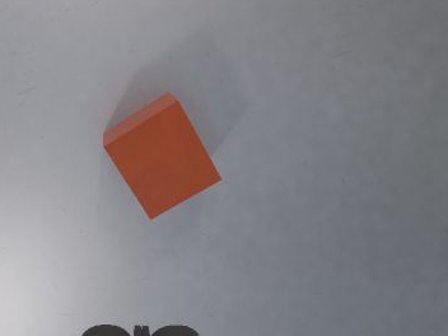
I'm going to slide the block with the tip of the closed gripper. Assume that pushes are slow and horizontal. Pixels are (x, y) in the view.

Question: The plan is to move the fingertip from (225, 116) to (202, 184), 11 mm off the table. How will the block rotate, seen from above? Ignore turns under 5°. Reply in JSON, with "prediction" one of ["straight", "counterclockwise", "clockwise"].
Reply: {"prediction": "clockwise"}
